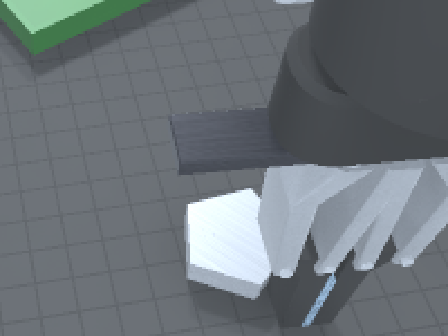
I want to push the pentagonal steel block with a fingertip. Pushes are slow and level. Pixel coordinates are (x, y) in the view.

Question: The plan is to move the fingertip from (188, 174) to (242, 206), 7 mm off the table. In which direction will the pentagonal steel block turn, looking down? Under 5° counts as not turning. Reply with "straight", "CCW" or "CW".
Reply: CW

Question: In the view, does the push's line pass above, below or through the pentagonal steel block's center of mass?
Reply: Above it

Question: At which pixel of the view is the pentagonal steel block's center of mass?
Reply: (234, 242)
